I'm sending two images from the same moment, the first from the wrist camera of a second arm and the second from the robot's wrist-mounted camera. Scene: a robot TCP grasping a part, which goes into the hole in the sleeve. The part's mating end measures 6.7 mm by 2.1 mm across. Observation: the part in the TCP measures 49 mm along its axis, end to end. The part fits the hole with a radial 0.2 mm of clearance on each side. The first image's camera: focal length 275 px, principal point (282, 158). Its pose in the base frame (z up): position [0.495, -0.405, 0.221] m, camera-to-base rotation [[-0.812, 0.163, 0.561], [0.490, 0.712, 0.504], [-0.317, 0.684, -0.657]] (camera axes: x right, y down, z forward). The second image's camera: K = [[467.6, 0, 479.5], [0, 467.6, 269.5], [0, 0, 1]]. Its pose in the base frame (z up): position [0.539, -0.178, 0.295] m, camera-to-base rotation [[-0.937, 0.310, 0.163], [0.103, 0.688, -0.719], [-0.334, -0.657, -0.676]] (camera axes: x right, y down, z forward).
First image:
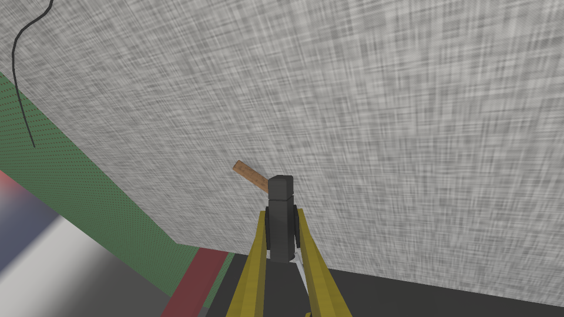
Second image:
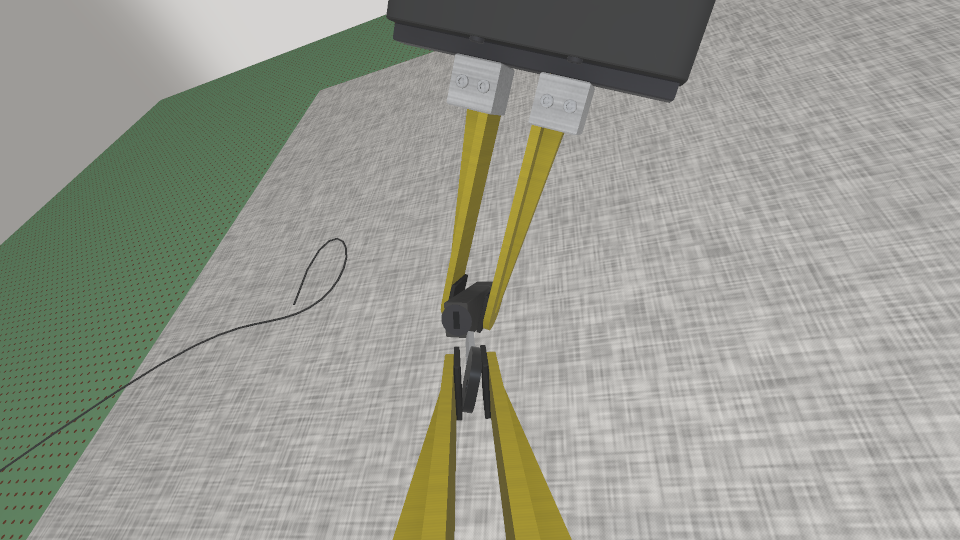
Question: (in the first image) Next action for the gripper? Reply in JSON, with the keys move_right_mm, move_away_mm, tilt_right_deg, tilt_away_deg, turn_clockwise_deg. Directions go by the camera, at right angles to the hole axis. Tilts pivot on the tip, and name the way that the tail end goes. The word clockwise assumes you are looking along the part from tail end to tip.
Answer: {"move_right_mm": -6.6, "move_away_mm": -4.7, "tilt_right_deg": -20, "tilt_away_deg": 5, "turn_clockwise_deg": -14}

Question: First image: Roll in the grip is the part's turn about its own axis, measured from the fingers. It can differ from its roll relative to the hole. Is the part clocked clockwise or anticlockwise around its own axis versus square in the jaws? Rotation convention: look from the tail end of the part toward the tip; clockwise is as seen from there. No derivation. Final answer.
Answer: clockwise
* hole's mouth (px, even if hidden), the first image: (283, 256)
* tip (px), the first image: (295, 253)
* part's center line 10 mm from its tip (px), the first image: (302, 270)
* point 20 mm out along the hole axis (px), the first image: (283, 292)
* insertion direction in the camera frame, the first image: [-0.03, -1.00, -0.08]
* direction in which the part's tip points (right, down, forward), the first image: [-0.36, -0.93, 0.00]
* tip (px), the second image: (469, 336)
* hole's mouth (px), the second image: (456, 320)
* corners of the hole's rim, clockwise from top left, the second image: (452, 311), (459, 311), (460, 329), (453, 328)
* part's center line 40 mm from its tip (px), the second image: (471, 380)
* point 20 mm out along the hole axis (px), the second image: (436, 336)
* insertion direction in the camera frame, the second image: [0.30, -0.18, 0.94]
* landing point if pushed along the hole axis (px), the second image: (469, 336)
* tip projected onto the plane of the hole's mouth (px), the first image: (295, 252)
